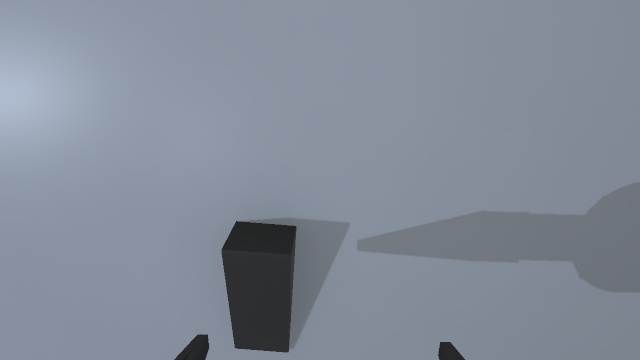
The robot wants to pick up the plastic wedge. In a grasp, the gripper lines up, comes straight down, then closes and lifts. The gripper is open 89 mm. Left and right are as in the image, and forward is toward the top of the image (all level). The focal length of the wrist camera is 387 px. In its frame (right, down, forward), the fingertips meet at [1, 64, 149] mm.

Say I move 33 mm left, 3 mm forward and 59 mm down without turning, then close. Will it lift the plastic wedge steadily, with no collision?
Yes.

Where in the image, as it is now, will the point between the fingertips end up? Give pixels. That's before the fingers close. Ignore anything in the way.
[263, 255]
